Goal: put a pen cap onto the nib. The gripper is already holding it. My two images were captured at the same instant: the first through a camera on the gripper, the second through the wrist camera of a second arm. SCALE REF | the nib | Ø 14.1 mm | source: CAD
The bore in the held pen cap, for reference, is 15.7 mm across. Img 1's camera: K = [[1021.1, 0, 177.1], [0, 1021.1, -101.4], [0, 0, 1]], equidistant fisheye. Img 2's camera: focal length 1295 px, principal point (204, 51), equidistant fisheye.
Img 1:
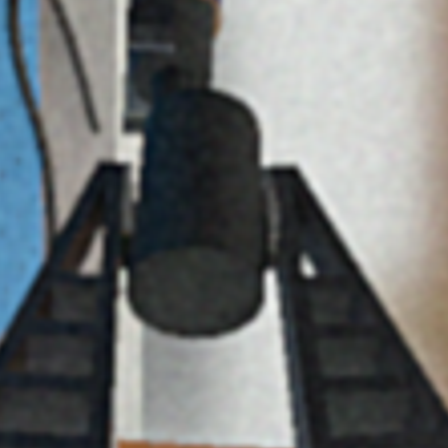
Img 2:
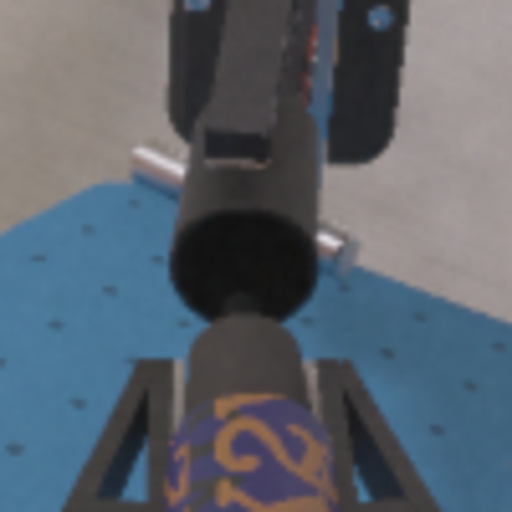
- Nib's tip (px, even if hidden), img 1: (170, 126)
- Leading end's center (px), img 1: (201, 132)
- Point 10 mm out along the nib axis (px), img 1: (169, 175)
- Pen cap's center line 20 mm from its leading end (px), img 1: (198, 226)
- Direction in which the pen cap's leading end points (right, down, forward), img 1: [0.04, -0.45, 0.89]
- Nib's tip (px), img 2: (241, 306)
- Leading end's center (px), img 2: (243, 270)
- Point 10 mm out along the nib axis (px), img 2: (239, 259)
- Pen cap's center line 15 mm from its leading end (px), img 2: (249, 206)
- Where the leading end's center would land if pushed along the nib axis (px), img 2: (243, 274)
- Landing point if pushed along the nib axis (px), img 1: (201, 128)
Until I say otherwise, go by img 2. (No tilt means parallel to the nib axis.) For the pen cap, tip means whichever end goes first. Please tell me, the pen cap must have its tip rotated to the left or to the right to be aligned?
To the right.
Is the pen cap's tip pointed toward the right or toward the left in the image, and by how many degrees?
Toward the left, 5.0°
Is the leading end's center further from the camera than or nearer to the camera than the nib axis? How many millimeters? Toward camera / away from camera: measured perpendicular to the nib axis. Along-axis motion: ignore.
5 mm nearer
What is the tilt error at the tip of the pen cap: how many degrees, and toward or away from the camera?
2.3° toward the camera
